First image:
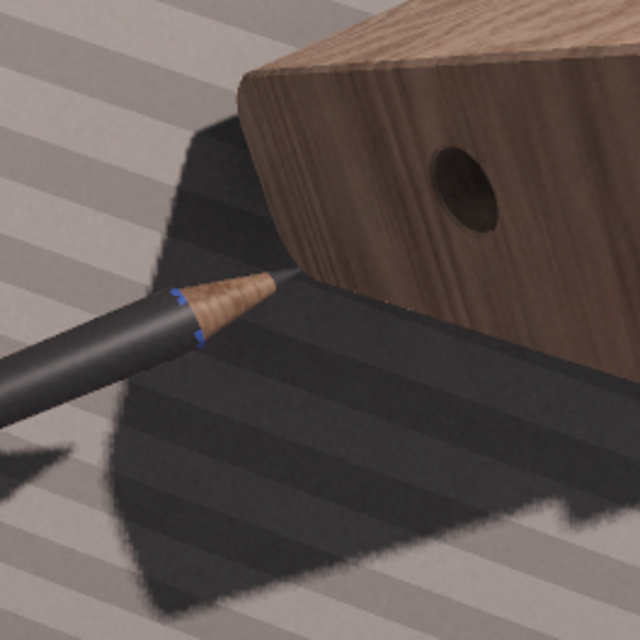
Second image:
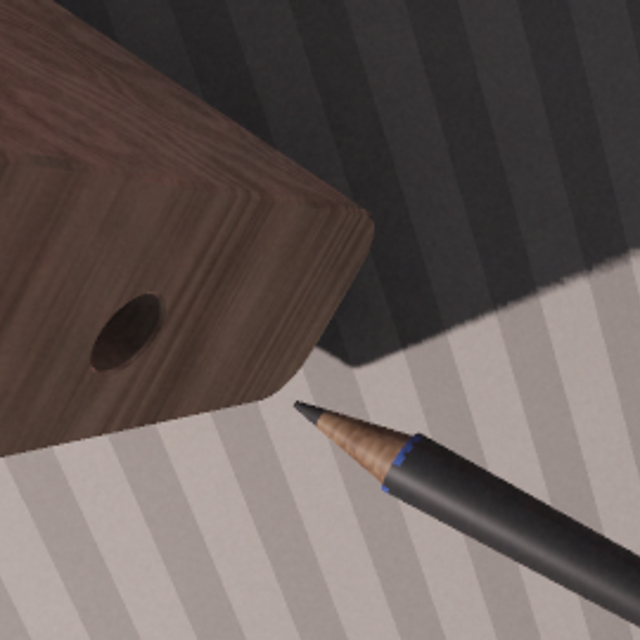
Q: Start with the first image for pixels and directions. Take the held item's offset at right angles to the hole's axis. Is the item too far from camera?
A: Yes

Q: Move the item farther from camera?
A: No

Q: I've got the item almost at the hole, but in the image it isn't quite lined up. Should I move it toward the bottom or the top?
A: top

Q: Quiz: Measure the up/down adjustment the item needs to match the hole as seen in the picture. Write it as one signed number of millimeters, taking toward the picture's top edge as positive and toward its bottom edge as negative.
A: +2 mm

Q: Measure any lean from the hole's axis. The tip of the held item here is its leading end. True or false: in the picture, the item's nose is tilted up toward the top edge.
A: True
